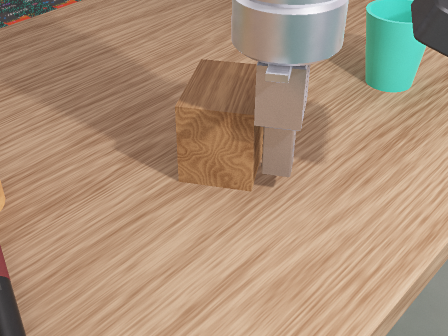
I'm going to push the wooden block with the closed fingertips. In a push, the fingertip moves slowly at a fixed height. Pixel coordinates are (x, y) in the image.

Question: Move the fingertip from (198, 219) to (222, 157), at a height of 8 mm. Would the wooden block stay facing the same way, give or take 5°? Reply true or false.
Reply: true
